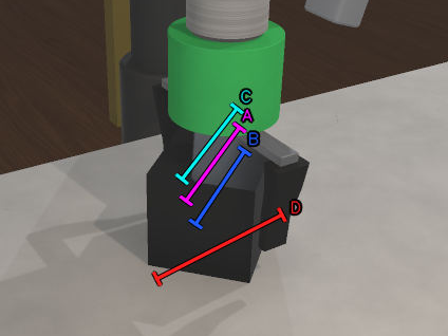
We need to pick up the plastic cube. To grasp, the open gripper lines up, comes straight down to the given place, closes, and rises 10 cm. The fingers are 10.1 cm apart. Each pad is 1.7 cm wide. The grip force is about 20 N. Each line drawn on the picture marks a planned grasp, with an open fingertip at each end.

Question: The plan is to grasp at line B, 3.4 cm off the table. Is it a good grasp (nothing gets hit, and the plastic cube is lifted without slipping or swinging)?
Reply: No
